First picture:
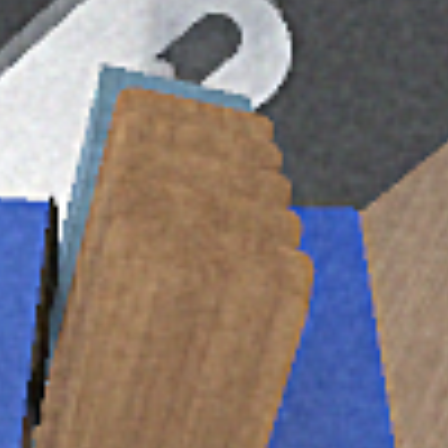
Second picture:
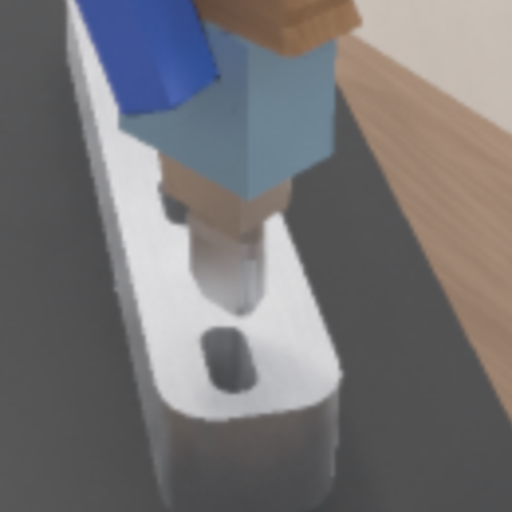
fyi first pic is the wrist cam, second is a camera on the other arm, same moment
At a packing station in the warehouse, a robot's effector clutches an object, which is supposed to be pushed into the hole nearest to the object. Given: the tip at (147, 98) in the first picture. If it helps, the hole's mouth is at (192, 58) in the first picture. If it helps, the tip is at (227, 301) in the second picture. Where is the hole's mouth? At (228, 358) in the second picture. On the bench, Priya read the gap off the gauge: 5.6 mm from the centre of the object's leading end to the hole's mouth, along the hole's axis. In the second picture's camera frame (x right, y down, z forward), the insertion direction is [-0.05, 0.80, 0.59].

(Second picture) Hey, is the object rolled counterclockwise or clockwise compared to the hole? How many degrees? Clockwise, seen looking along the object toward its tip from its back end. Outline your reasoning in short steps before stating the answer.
Across its tip, its midline runs from (218, 306) to (236, 296)
Matched to the hole, that would run from (215, 303) to (239, 299)
So it's rolled about 34° counterclockwise
Answer: counterclockwise, 34°

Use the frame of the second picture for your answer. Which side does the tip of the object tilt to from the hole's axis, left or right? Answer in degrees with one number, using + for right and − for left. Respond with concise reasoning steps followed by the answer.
Tip at (227, 301)
50 mm back along its center line: (222, 24)
If it were straight, that would be at (228, 24)
The difference has a component of 5.3 px left
At about 7.04 px/mm, that's 5.3 / 7.04 = 0.8 mm
Its back end leans asin(0.8 / 50) = 1° that way, so its tip points right
Answer: 1

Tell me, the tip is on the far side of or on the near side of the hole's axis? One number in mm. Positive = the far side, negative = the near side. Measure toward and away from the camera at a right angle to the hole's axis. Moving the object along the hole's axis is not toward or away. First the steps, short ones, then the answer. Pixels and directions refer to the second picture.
The second picture: tip at (227, 301), hole at (228, 358)
The first picture: tip at (147, 98), hole at (192, 58)
Let g be the gap along the axis, d the offset away from the second picture's camera, and s the offset to the right in the second picture
s ≈ -0.2 mm
In the second picture it looks 9.4 mm out along the axis: 0.77 g + 0.64 d = 9.4
In the first picture it looks -7.0 mm across the axis (right is positive): -0.9 d - 0.44 s = -7.0
Solving: g = 5.7 mm, d = 7.9 mm
Answer: 7.9

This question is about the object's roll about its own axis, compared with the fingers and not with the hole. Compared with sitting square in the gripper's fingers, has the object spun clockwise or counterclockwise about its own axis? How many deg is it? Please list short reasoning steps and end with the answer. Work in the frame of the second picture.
Across its tip, its midline runs from (218, 306) to (236, 296)
Square in the fingers, that would run from (220, 307) to (234, 295)
So it's rolled about 12° clockwise
Answer: clockwise, 12°

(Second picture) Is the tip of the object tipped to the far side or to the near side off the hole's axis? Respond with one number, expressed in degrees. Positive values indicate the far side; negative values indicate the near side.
0
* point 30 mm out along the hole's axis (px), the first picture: (199, 131)
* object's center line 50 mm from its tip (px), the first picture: (148, 264)
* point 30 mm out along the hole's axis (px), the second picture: (228, 204)
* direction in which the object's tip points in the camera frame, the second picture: [-0.04, 0.80, 0.60]
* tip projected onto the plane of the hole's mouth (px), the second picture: (227, 328)
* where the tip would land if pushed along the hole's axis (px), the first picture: (147, 85)
